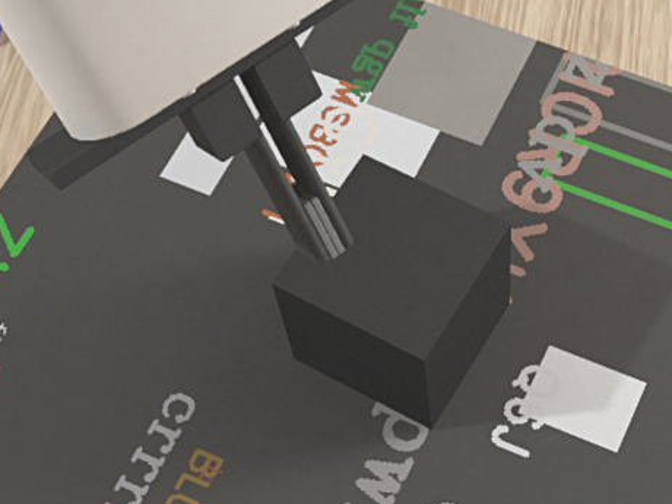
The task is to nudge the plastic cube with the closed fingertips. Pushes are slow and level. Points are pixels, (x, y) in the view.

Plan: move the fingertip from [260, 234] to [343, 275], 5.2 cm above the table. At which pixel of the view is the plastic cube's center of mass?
[398, 294]

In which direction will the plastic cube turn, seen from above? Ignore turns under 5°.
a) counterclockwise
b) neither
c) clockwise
a
